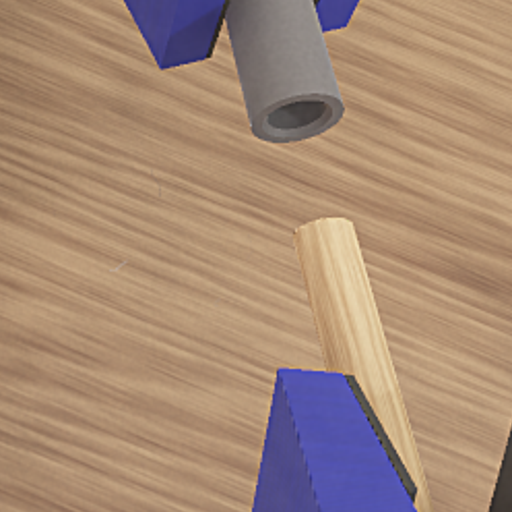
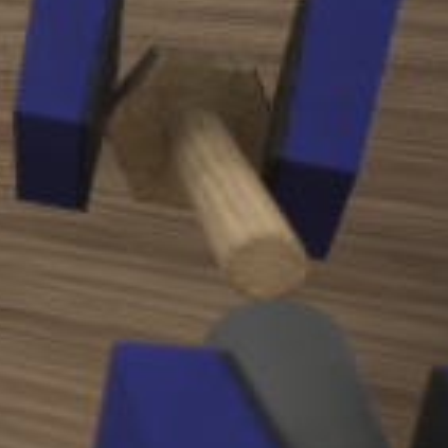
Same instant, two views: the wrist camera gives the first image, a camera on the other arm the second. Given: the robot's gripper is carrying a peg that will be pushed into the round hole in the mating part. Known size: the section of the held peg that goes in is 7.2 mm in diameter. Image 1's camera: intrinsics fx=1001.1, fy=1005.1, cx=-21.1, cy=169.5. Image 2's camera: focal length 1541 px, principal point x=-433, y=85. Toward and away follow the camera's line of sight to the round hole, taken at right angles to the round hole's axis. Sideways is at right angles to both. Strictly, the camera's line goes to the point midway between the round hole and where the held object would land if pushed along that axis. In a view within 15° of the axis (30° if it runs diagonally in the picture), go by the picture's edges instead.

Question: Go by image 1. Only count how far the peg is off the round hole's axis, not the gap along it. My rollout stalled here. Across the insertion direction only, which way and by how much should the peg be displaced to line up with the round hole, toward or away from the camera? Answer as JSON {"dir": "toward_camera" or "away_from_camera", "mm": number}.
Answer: {"dir": "away_from_camera", "mm": 1.5}

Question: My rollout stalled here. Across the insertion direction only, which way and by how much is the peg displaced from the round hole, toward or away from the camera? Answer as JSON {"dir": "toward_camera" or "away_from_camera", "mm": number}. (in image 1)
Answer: {"dir": "toward_camera", "mm": 1.5}

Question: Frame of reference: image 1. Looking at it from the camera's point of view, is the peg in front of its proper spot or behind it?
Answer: front

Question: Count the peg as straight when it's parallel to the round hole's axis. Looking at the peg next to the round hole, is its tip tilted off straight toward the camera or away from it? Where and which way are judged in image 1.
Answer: Its tip is tilted off toward the camera.
